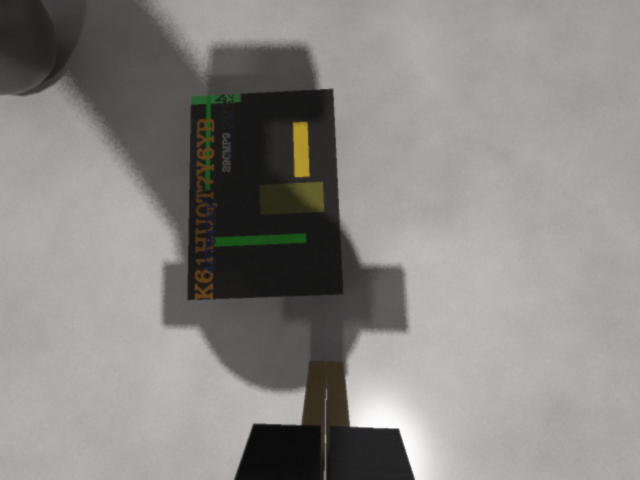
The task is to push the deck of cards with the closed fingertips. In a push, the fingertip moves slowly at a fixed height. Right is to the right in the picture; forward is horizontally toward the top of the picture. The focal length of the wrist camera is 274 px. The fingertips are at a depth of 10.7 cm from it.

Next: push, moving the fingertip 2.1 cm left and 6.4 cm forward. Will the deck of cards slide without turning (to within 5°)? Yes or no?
Yes
